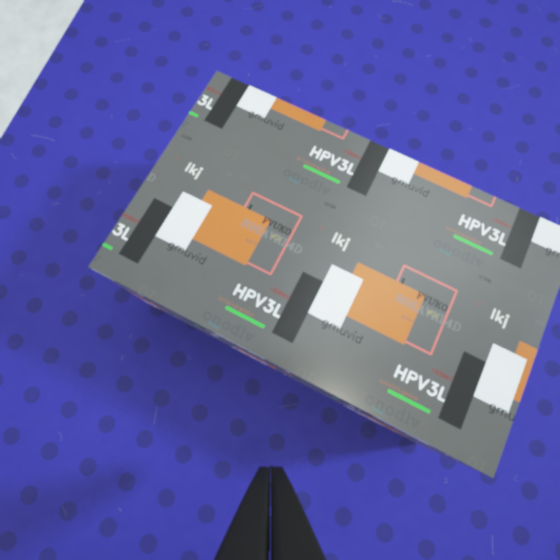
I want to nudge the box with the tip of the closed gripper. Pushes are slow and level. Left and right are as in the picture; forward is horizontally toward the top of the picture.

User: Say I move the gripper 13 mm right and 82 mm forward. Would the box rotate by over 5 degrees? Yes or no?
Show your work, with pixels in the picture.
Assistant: The push goes from [270, 474] to [302, 265].
In the picture, it goes mostly up.
The center of mass is at [326, 273]. Projected to the push's height, it's at [331, 263].
The push's line passes left of the center of mass.
Pushing up, left of the center of mass, turns it clockwise.
Answer: Yes

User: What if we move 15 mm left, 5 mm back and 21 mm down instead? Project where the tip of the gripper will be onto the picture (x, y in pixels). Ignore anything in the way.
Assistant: [234, 476]

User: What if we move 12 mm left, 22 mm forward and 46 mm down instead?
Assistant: [246, 405]

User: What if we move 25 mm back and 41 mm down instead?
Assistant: [270, 513]

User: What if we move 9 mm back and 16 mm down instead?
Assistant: [270, 488]
